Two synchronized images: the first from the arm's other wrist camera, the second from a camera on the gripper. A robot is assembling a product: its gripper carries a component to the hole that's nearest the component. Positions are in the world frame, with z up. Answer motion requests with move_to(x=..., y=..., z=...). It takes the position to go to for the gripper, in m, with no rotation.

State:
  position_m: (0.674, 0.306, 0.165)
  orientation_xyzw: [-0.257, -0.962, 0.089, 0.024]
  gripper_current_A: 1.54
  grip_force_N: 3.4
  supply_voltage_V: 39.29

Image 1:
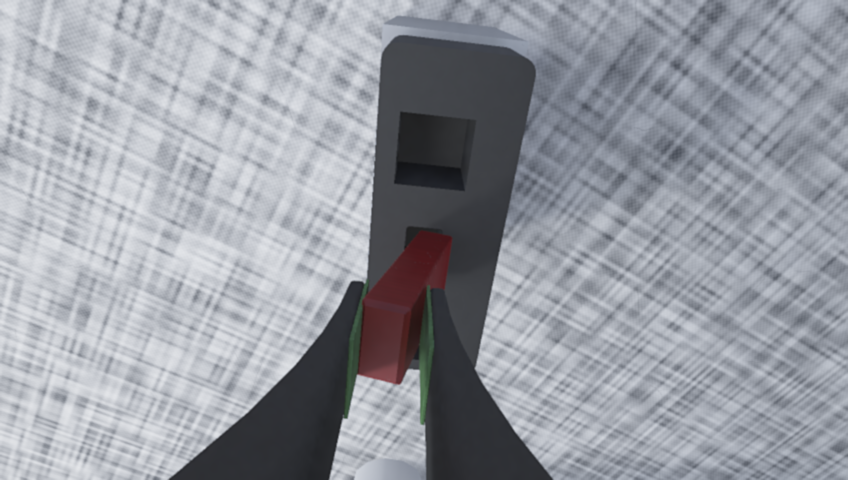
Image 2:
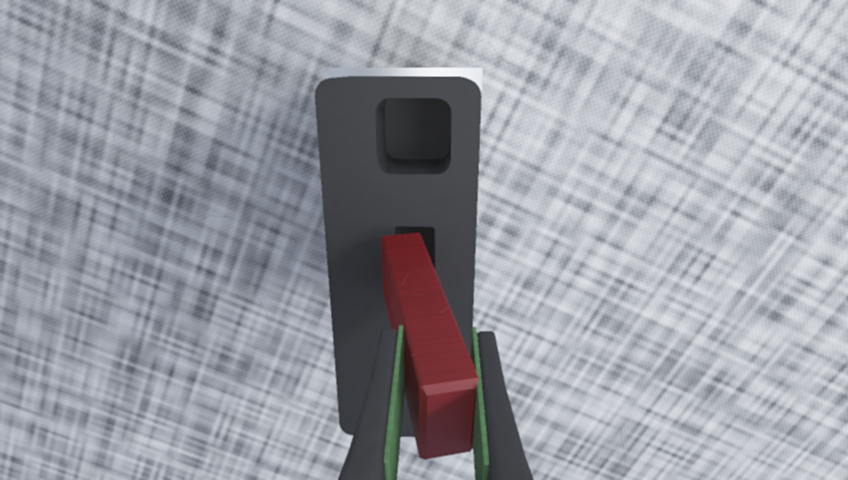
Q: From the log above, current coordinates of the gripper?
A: (0.674, 0.306, 0.165)
